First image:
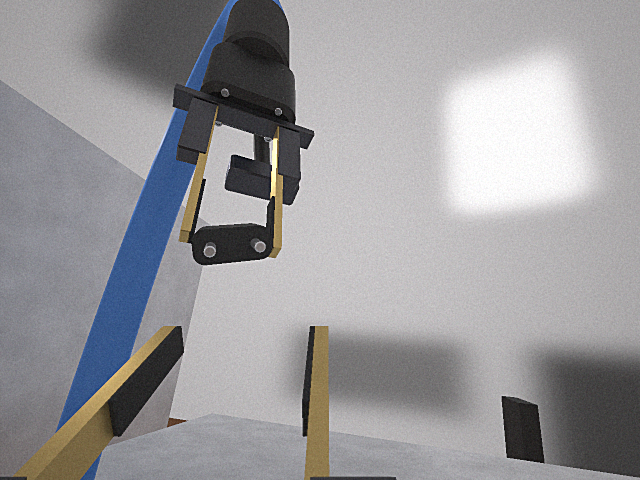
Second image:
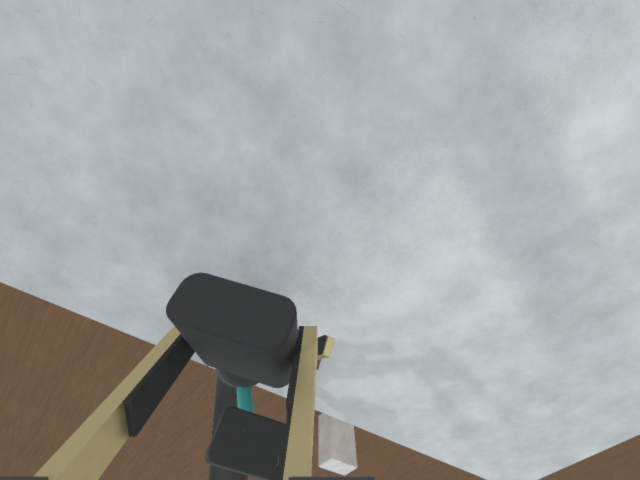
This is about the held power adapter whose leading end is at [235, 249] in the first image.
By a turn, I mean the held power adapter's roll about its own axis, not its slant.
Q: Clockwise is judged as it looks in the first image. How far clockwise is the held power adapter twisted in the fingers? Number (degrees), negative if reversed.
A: -16

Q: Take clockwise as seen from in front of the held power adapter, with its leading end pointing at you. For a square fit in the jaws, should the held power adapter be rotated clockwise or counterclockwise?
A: clockwise

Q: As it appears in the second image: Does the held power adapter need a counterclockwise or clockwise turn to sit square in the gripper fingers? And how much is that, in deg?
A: counterclockwise, 16°

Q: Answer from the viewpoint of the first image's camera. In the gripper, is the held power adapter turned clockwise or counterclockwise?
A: counterclockwise
